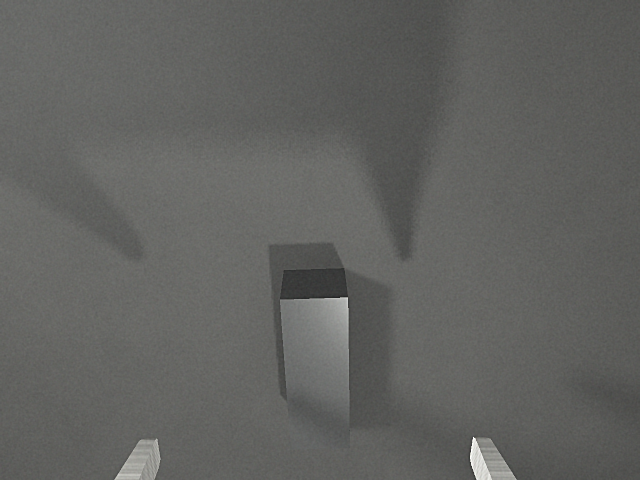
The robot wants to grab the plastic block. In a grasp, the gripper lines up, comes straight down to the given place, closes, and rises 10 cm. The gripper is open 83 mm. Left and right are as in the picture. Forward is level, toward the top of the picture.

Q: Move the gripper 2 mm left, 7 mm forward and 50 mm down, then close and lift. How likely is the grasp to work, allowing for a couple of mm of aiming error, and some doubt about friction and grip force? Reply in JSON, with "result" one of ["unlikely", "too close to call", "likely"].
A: {"result": "likely"}
